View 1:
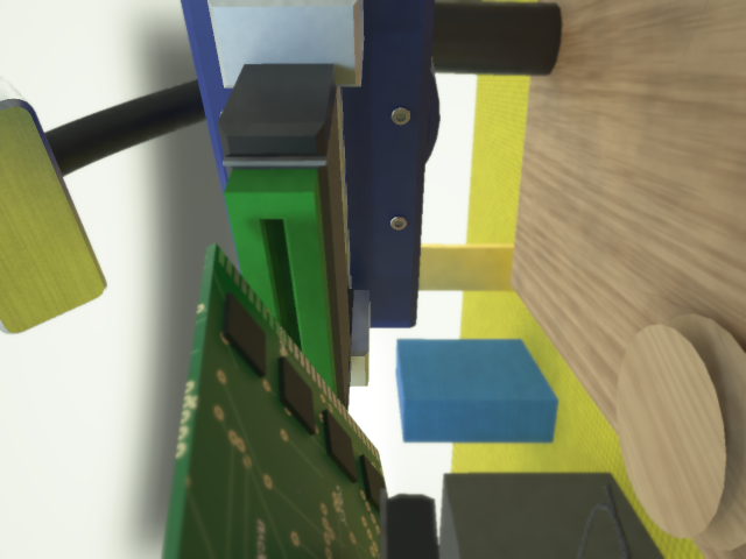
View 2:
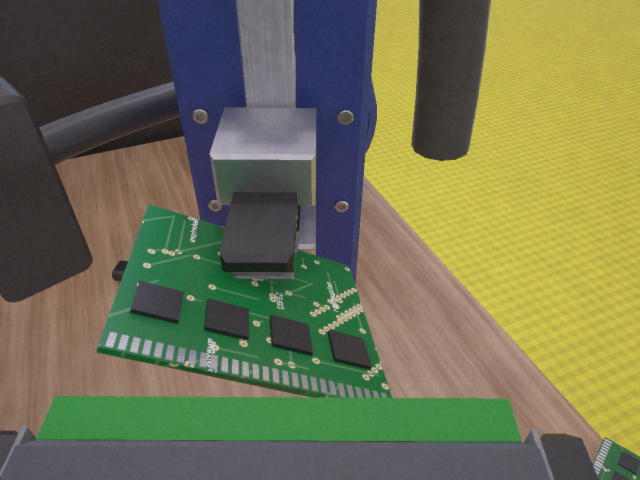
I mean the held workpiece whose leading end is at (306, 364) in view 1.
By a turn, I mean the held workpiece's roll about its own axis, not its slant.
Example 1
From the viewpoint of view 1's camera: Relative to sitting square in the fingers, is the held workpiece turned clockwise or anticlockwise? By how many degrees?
25.2° anticlockwise
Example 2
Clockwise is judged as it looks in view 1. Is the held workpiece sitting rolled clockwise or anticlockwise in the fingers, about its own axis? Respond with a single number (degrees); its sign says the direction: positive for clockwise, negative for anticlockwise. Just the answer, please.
-25.2
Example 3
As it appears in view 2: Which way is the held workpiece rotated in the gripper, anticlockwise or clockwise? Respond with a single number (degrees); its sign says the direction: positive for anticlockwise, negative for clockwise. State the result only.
-25.2
